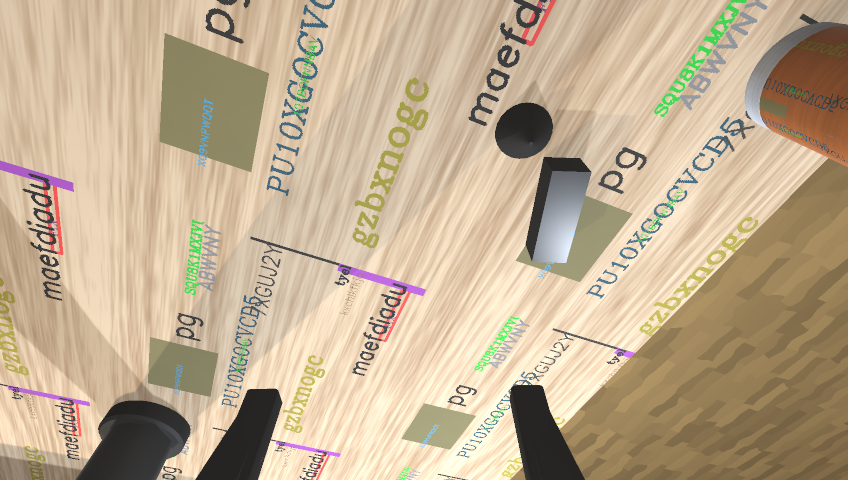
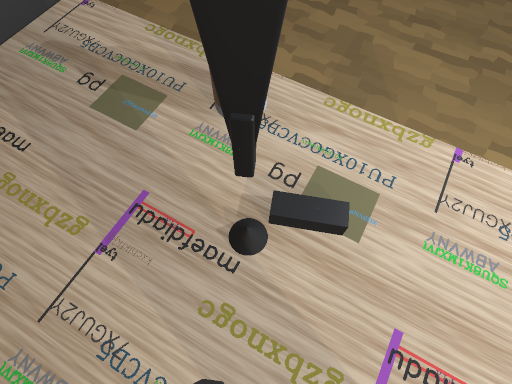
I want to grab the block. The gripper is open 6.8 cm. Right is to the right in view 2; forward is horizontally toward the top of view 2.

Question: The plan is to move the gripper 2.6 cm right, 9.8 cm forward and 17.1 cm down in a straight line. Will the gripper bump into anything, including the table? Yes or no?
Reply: No
